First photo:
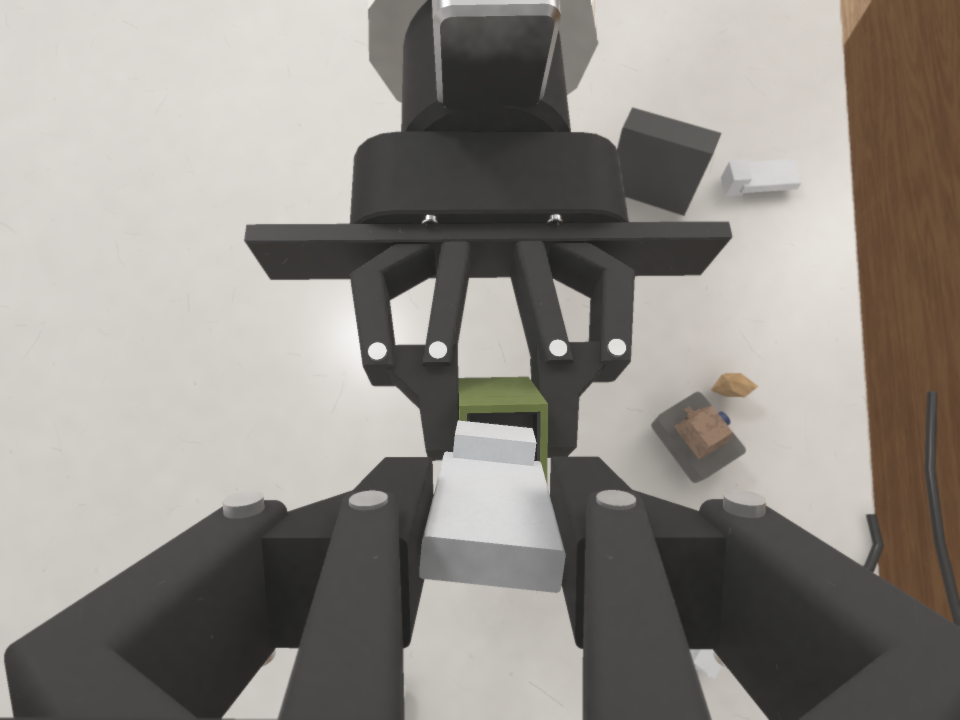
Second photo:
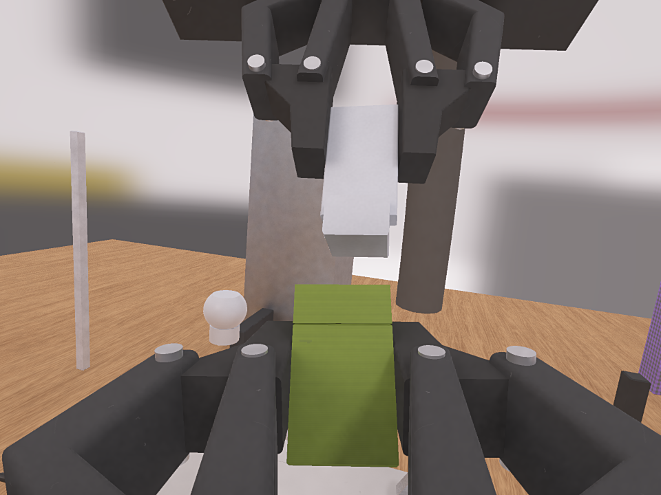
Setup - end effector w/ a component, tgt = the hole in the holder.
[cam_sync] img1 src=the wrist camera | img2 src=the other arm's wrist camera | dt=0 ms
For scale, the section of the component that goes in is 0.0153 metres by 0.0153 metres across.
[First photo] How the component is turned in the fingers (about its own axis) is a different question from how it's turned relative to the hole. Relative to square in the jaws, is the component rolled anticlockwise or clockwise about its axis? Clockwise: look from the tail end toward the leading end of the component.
Clockwise
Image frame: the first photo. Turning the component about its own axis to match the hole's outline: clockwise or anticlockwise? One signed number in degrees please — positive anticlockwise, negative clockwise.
6.5
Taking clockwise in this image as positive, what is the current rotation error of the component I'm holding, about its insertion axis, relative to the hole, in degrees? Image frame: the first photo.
+6.5°
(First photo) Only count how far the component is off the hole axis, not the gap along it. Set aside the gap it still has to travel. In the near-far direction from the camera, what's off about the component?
It's too near the camera.
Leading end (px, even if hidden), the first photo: (491, 458)
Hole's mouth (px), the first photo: (503, 447)
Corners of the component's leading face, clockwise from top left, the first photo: (459, 421), (530, 428), (521, 495), (453, 488)
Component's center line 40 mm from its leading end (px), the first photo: (491, 560)
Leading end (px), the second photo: (357, 246)
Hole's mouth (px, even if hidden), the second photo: (342, 296)
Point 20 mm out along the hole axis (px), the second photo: (342, 220)
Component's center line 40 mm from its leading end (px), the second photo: (364, 116)
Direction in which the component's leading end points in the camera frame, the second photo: [-0.08, 0.93, -0.37]
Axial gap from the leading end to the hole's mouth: 12.0 mm
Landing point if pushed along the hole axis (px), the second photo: (358, 294)
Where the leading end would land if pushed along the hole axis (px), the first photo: (487, 441)
